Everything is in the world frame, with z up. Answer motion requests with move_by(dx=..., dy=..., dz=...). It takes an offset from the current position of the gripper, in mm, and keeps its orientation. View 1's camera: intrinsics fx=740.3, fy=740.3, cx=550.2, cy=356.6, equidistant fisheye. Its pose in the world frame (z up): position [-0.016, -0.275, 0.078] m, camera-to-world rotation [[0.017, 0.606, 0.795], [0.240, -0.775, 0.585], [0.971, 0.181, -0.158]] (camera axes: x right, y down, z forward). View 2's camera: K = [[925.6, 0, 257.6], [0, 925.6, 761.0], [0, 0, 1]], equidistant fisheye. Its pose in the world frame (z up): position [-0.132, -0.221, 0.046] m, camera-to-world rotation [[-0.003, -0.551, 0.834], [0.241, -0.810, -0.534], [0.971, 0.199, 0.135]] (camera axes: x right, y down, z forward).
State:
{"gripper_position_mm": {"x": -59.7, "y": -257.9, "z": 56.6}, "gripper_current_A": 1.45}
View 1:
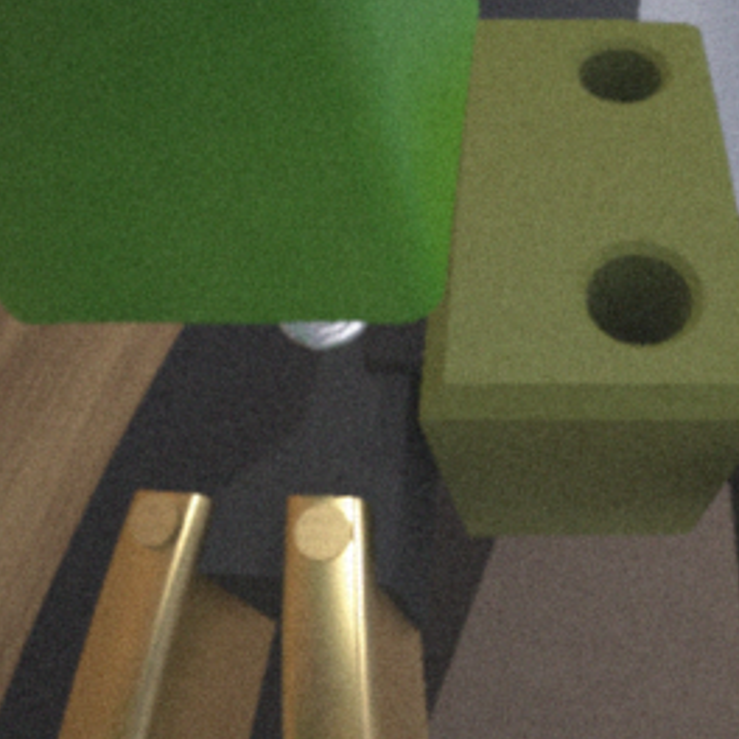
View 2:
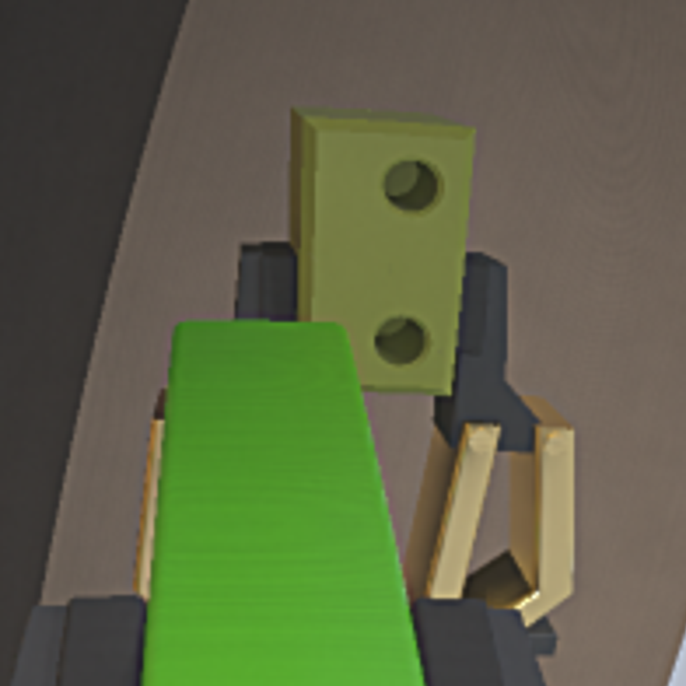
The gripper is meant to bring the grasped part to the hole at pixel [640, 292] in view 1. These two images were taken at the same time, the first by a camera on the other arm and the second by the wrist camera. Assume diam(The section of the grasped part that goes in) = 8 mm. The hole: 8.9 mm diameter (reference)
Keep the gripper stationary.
move_by(dx=0.0, dy=0.0, dz=0.0)
